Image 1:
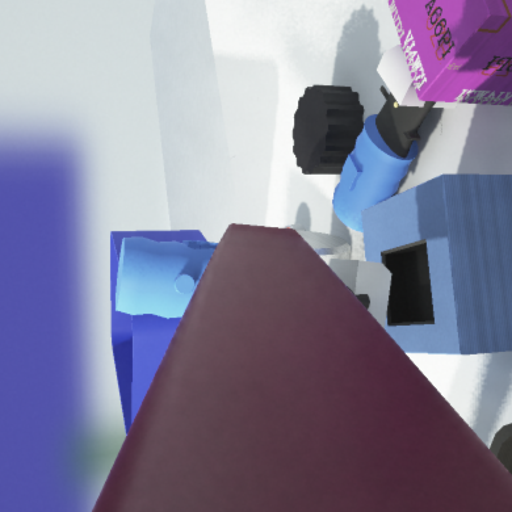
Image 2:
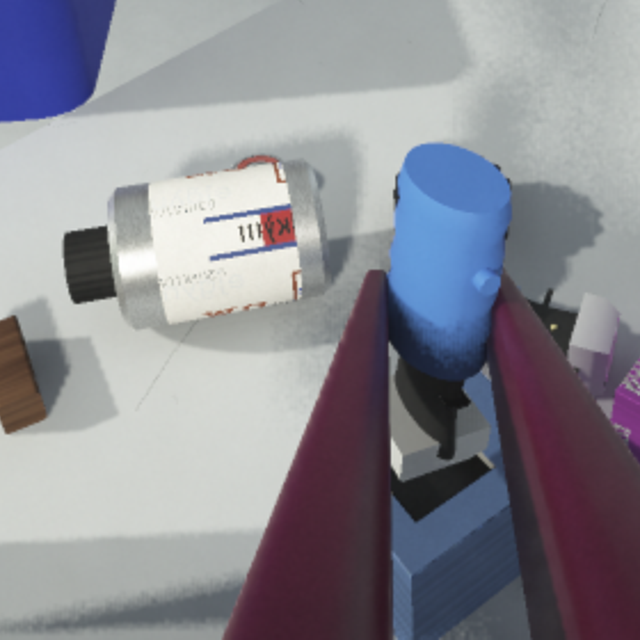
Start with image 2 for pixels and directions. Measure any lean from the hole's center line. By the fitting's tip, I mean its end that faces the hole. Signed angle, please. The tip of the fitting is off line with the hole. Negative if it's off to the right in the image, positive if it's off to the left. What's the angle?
6°
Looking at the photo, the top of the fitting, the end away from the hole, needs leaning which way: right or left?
left
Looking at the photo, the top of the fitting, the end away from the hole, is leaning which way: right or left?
right
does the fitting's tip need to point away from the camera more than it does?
yes
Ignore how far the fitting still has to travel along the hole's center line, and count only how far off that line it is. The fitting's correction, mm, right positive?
1.2 mm
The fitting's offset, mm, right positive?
-1.2 mm
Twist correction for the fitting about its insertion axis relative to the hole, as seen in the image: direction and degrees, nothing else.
counterclockwise 10°
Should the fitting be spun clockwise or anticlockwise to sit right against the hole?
anticlockwise
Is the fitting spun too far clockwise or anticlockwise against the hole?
clockwise
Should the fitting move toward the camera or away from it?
away
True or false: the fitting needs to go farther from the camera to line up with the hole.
True
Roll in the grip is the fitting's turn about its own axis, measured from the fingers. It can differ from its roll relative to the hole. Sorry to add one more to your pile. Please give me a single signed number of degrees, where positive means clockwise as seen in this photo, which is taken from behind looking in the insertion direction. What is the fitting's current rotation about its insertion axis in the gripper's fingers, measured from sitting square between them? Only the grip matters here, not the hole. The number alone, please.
-26
